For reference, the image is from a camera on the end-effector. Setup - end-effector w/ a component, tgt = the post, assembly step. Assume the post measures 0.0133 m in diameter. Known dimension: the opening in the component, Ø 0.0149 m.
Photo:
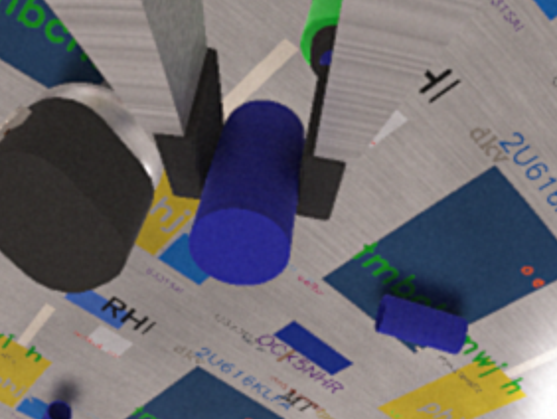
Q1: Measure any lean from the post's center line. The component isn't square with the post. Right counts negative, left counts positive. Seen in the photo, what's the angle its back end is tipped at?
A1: -2°

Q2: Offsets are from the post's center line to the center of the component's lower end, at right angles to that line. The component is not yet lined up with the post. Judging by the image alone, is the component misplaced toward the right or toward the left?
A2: Toward the left

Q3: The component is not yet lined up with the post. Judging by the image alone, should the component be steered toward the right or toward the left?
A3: Toward the right

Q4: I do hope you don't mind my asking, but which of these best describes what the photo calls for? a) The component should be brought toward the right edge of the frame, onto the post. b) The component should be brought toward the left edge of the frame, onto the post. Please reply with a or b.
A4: a

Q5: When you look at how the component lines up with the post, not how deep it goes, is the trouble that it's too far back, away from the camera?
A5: Yes

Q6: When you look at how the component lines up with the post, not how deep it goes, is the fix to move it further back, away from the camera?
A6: No
